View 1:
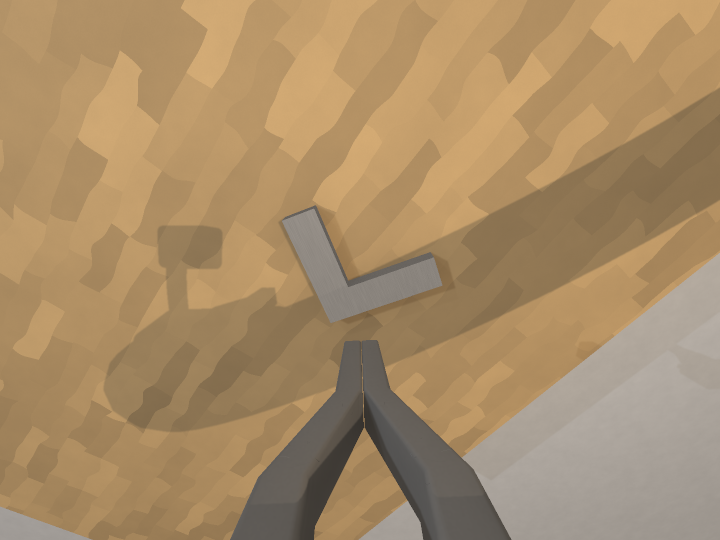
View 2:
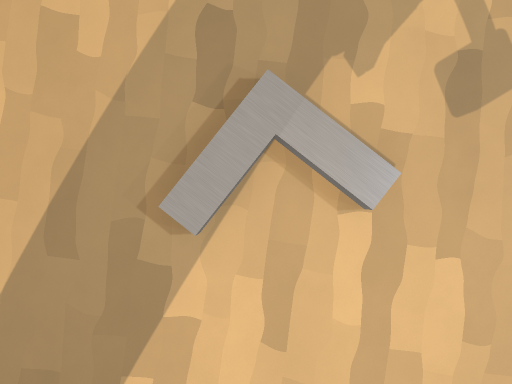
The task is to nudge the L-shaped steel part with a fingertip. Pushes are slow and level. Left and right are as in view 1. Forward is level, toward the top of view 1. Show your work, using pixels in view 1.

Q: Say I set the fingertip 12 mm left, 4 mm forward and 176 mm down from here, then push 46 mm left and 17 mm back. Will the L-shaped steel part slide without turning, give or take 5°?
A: Center of mass: [354, 274]
Path: [343, 225] to [291, 244]
Looking along the push, its line passes 46 mm right of the center of mass.
Pushing on the right turns it counterclockwise.
Answer: No
